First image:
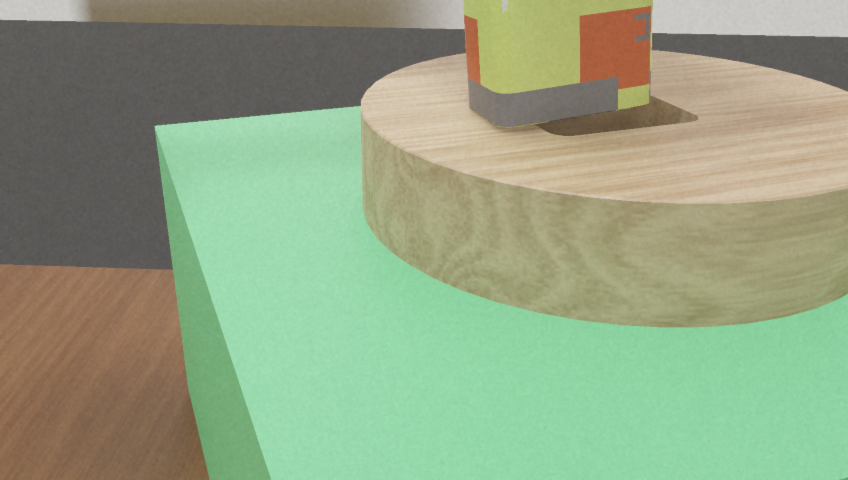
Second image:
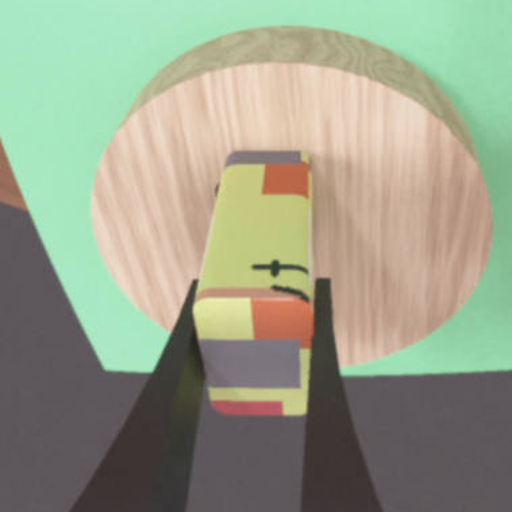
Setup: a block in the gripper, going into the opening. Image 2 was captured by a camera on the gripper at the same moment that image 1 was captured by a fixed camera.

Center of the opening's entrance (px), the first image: (604, 113)
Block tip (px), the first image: (558, 105)
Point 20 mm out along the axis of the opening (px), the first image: (613, 28)
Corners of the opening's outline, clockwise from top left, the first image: (505, 106), (644, 92), (707, 120), (556, 137)
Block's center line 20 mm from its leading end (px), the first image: (556, 19)
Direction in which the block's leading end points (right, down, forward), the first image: [0.08, 0.91, 0.40]
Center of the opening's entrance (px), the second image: (263, 231)
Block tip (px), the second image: (270, 208)
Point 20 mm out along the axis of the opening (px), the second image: (256, 278)
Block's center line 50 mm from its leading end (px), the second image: (259, 334)
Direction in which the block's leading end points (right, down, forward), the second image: [-0.06, -0.58, 0.81]
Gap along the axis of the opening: 2.1 mm
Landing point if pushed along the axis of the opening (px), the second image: (270, 203)
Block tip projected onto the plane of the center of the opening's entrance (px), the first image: (557, 113)
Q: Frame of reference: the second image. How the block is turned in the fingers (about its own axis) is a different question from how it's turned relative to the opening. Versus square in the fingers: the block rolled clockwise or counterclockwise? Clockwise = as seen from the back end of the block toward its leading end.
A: Clockwise
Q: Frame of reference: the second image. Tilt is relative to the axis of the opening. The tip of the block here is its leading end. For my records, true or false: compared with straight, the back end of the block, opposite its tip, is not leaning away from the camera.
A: True
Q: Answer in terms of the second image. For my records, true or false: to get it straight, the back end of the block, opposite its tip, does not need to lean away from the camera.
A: False
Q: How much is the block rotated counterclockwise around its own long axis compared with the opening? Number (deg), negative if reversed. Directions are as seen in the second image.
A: -3.7
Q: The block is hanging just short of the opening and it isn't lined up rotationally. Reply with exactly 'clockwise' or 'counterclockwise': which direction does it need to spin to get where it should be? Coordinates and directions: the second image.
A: counterclockwise
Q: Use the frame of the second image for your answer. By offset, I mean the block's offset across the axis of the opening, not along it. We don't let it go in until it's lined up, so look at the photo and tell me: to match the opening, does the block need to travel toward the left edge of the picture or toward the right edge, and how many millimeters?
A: Toward the left edge, 0.7 mm
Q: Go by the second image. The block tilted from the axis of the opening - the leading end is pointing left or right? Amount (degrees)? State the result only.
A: Left, 2.3°
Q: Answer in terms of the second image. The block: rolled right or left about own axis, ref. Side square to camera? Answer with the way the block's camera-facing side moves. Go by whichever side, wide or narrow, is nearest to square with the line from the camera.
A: Left
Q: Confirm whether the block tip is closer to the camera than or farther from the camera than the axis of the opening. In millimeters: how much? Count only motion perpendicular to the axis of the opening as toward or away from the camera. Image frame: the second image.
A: Closer, 11.3 mm
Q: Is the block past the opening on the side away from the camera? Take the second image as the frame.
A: No
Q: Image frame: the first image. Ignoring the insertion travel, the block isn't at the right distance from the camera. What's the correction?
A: Move it farther from the camera.
